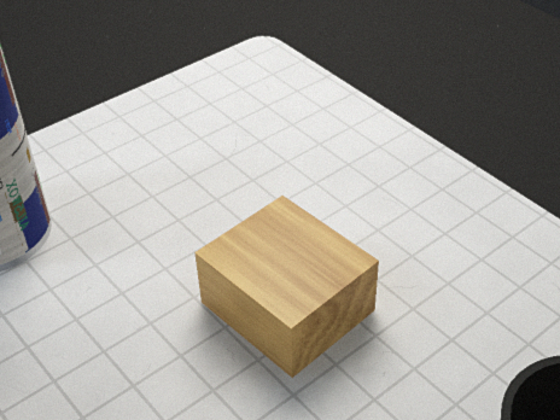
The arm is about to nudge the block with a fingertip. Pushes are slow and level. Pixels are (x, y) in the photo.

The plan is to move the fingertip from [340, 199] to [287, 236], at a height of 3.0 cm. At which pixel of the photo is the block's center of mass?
[287, 282]

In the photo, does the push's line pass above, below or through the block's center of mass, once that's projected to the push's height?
Above it

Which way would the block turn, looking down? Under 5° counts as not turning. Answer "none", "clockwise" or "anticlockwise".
anticlockwise
